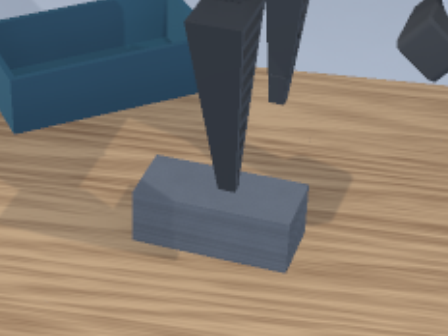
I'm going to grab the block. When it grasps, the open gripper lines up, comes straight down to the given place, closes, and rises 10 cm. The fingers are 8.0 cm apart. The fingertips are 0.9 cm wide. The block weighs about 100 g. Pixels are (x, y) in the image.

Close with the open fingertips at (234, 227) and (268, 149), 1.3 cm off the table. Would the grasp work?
No
